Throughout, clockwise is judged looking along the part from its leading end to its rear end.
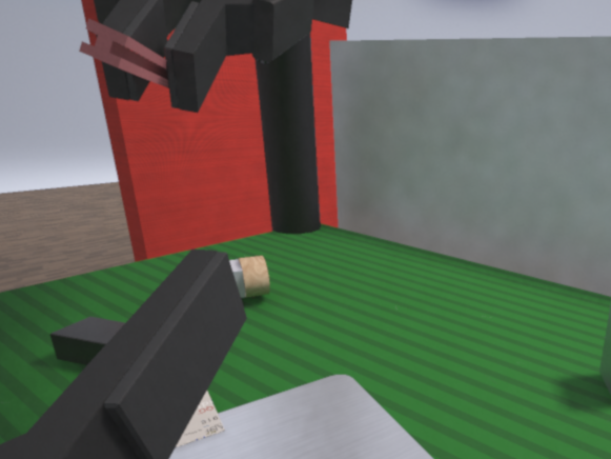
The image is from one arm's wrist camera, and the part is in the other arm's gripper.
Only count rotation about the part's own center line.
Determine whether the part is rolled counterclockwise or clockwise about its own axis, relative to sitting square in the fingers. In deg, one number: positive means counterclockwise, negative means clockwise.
-14

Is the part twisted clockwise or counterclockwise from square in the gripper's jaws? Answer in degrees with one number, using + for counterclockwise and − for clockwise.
-14
